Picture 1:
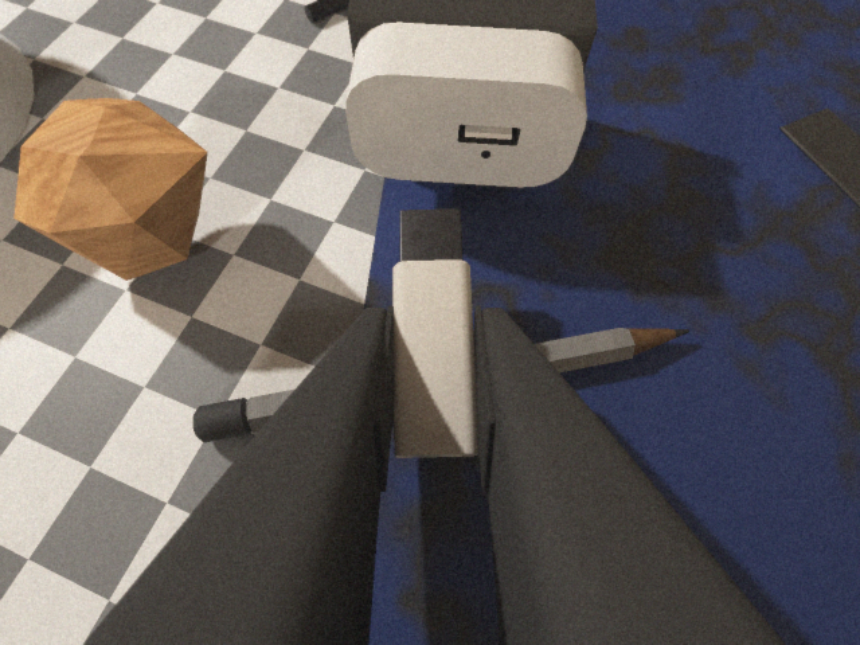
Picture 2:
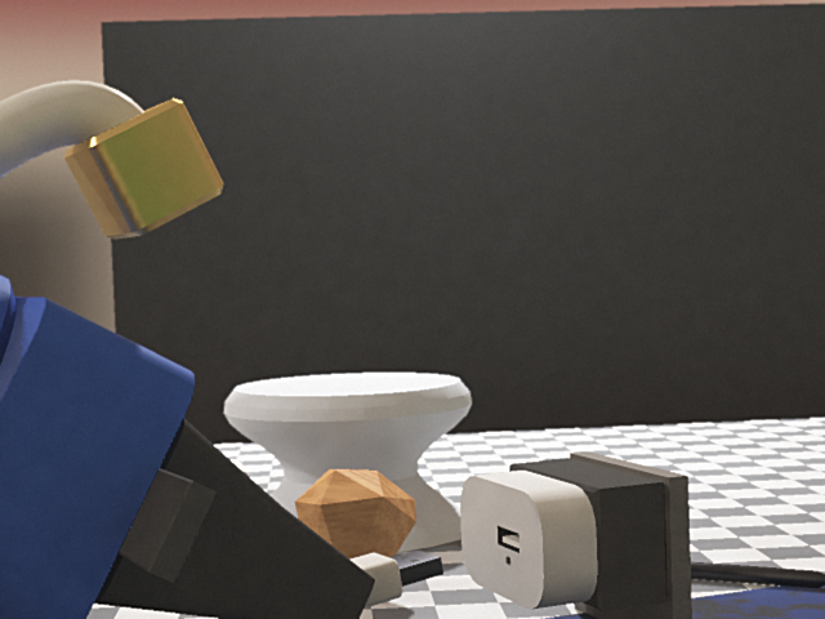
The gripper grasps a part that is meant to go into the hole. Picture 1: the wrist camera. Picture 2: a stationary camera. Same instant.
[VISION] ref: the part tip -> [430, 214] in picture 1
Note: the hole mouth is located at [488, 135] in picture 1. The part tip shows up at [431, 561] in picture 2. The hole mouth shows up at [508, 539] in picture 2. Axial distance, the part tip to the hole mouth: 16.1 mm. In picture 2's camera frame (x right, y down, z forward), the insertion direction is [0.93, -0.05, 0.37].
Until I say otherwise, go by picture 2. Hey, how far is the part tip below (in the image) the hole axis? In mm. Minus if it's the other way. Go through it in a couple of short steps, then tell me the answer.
Tip at [431, 561], hole at [508, 539]
Gap along the axis ≈ 16.1 mm
Pushed straight in, it lands at [490, 554]
Its miss has a component of 13.2 px toward the bottom of the picture
Scale that way ≈ 4.08 px/mm
Offset = 13.2 / 4.08 = 3.2 mm
Final answer: +3.2
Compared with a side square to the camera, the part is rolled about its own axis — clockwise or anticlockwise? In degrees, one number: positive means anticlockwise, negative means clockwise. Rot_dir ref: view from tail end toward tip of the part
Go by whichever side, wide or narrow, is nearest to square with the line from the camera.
-16
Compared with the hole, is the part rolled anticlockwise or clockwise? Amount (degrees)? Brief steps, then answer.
Across its tip, its midline runs from [429, 553] to [432, 570]
Matched to the hole, that would run from [430, 553] to [432, 570]
So it's rolled about 1° anticlockwise
Final answer: Anticlockwise, 1°
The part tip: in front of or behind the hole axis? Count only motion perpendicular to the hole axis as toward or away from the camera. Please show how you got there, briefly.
Picture 2: tip at [431, 561], hole at [508, 539]
Picture 1: tip at [430, 214], hole at [488, 135]
Let g be the gap along the axis, d the offset away from picture 2's camera, and s the offset downward in picture 2
s ≈ 3.2 mm
In picture 2 it looks 19.6 mm out along the axis: 0.91 g + 0.42 d = 19.6
In picture 1 it looks -11.2 mm across the axis (right is positive): -0.99 d + 0.13 s = -11.2
Solving: g = 16.1 mm, d = 11.7 mm
Final answer: Behind
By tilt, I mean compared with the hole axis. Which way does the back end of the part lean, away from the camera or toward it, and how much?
Toward the camera, 4 degrees.
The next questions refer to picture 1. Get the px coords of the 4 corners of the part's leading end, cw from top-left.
[399, 209], [460, 208], [459, 219], [400, 220]
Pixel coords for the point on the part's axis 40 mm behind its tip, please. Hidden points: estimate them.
[435, 417]
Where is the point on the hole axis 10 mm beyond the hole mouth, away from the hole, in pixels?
[487, 174]
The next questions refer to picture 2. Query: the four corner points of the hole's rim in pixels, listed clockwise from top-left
[497, 525], [519, 533], [519, 553], [497, 544]
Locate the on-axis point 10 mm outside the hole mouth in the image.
[471, 543]
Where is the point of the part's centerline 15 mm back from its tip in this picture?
[377, 577]
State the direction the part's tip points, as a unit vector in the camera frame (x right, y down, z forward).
[0.88, -0.18, 0.45]
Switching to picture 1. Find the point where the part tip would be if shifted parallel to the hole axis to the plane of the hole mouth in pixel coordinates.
[435, 152]
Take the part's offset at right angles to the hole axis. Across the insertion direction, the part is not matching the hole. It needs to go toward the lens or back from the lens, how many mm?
Toward the lens, 5.5 mm.
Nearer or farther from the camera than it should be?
farther
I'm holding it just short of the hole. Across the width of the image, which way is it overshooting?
To the left.
